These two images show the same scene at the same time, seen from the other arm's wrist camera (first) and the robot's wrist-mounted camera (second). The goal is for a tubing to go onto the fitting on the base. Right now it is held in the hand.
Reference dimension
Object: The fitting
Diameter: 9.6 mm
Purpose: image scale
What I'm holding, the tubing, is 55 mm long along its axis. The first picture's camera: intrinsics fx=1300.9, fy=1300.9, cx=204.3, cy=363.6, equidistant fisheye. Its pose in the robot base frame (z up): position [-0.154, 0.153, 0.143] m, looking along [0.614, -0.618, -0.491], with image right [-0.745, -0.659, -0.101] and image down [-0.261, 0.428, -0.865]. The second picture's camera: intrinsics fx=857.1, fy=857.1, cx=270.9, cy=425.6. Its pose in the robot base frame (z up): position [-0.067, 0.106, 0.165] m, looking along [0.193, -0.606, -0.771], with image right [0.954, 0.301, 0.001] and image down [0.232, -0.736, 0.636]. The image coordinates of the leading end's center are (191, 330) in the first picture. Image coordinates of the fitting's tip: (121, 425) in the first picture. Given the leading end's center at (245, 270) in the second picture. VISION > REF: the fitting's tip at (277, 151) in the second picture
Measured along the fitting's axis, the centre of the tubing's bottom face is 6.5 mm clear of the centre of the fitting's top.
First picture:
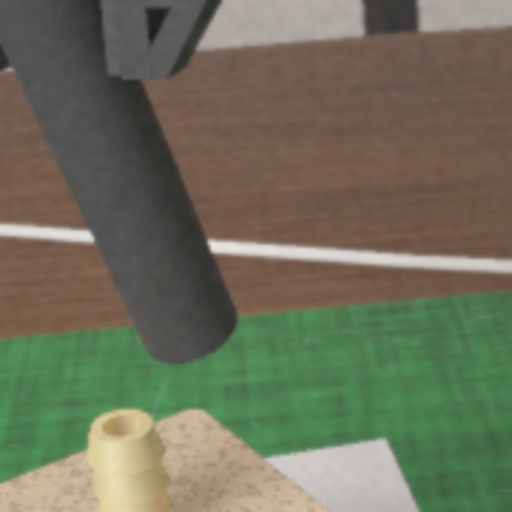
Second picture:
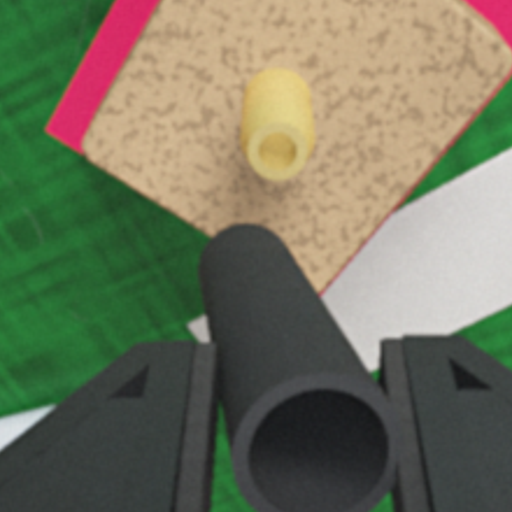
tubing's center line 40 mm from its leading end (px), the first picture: (71, 59)
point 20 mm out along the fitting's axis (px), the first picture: (98, 275)
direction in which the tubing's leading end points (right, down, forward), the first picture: [0.31, 0.71, 0.63]
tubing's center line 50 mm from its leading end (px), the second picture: (308, 428)
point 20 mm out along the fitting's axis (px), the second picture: (279, 224)
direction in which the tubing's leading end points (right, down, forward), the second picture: [-0.12, -0.40, 0.91]
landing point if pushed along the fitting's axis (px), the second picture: (246, 246)
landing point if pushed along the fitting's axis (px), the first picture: (196, 376)
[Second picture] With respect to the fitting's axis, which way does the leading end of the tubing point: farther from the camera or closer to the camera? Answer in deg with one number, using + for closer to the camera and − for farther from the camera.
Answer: -16
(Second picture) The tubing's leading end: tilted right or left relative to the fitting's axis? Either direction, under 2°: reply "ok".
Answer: left
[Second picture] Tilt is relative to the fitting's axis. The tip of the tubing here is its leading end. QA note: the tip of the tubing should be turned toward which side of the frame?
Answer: Right
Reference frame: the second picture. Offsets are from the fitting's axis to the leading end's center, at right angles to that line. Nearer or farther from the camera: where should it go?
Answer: nearer
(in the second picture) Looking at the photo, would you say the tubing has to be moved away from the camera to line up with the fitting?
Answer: No
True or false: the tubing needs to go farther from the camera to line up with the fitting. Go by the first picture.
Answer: False
